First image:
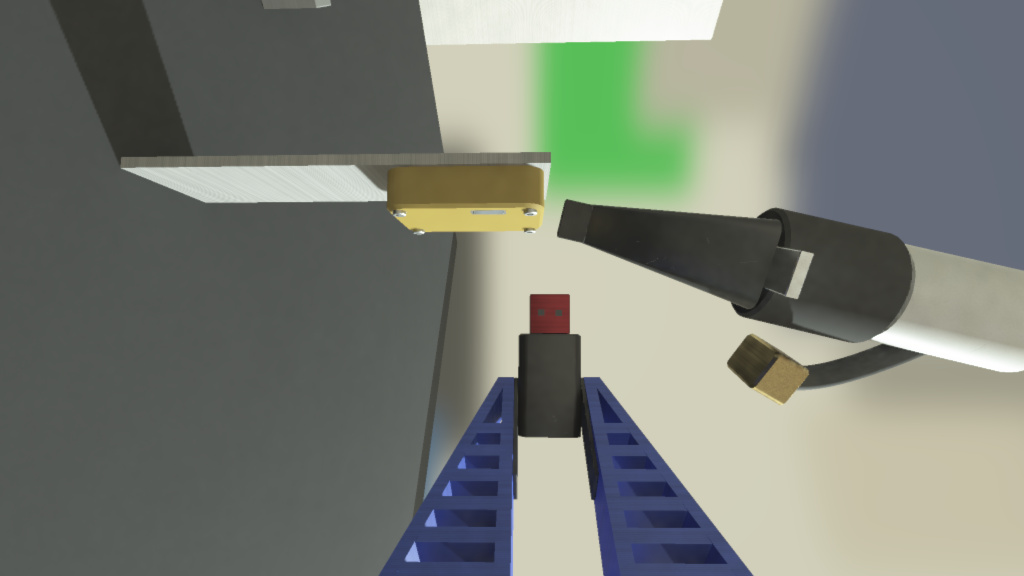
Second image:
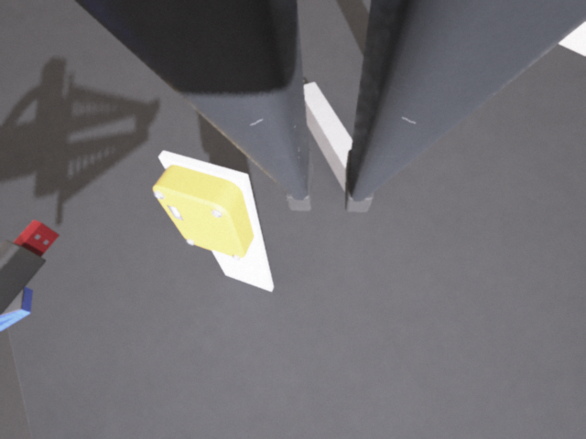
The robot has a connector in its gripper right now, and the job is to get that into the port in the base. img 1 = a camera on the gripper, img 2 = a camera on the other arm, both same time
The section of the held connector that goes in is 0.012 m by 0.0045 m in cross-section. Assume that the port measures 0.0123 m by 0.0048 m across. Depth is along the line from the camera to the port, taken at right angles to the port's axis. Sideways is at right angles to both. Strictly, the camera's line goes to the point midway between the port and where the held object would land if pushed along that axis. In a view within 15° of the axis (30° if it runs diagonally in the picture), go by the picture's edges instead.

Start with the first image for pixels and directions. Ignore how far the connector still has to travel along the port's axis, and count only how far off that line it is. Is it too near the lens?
Yes
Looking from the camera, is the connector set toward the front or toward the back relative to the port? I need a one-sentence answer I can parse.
It is set toward the front.
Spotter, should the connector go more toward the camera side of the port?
No
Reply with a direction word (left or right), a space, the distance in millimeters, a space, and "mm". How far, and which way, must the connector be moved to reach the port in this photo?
left 21.0 mm
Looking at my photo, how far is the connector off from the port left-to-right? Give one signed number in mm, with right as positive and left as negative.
+21.0 mm
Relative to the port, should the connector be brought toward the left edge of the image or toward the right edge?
It should be brought toward the left edge.
